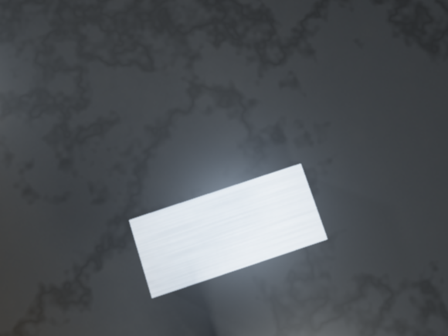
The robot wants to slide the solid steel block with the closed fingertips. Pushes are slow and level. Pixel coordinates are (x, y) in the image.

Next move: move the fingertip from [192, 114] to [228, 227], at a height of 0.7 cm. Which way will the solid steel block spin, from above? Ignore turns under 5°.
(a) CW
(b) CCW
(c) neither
c
